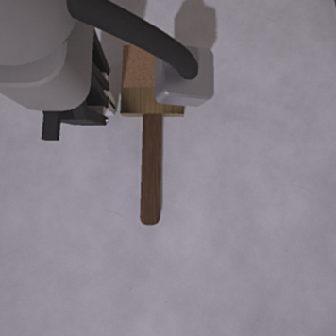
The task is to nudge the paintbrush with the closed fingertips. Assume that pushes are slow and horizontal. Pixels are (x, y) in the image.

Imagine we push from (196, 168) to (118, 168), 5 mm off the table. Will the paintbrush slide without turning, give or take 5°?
No.
